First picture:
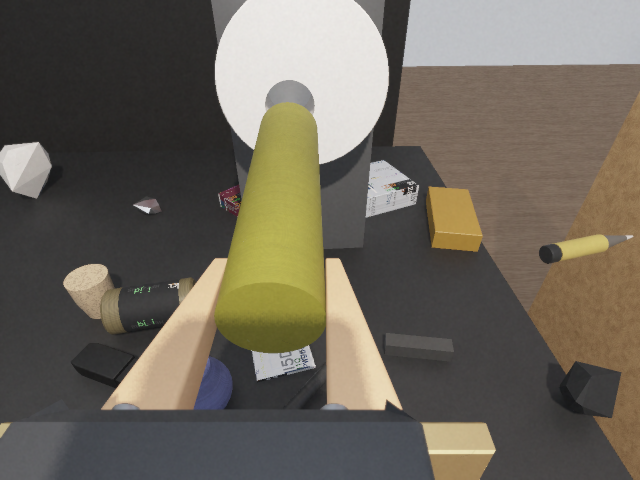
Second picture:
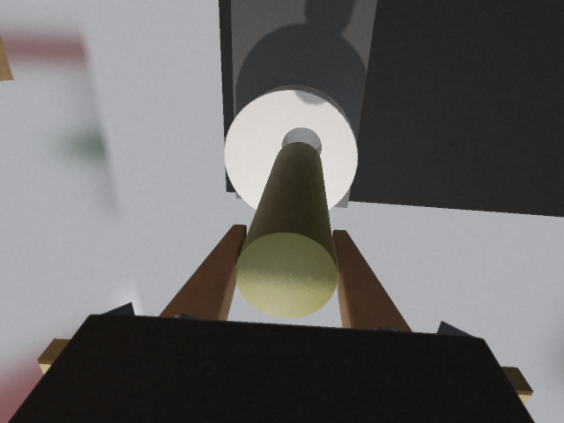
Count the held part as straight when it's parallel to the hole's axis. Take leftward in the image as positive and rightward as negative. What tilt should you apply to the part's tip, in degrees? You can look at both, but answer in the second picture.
-2.7°
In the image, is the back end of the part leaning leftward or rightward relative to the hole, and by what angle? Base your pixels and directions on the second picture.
Rightward, 2.7°
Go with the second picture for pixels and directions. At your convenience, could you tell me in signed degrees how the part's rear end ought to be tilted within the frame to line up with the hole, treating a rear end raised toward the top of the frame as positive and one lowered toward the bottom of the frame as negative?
-2.2°
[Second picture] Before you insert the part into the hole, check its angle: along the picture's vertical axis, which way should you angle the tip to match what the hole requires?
Up
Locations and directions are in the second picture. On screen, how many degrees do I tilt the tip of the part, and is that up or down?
2.2°, up
